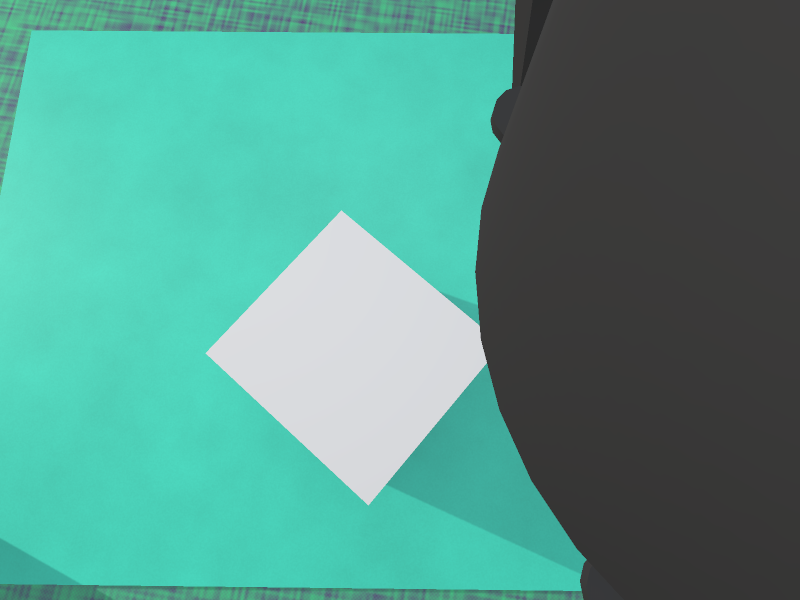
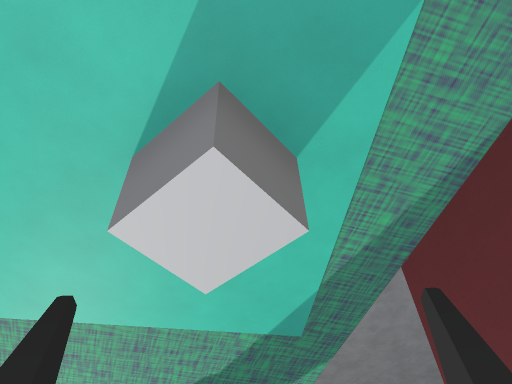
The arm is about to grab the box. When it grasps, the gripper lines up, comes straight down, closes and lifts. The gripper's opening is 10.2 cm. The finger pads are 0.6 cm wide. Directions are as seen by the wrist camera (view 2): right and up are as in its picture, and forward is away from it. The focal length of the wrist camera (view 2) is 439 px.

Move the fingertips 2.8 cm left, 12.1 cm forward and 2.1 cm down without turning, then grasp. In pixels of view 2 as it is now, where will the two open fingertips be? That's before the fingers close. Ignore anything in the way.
(114, 284) and (293, 280)

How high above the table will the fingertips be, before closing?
5.9 cm

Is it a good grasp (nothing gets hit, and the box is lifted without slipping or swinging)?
No.
